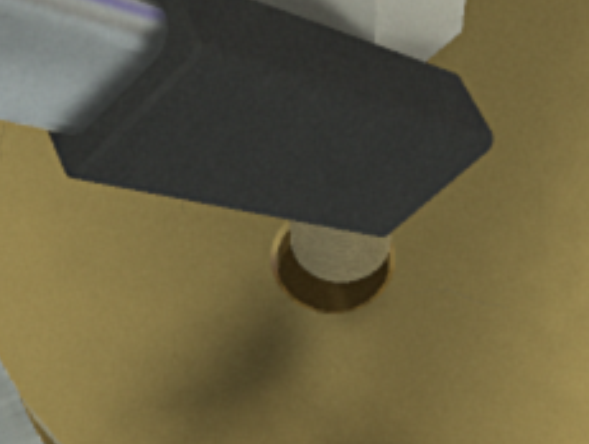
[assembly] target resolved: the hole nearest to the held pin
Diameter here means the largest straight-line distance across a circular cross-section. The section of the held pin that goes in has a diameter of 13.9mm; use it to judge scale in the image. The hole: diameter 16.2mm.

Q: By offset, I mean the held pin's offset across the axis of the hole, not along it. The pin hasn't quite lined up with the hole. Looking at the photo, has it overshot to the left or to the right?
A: It has overshot to the right.
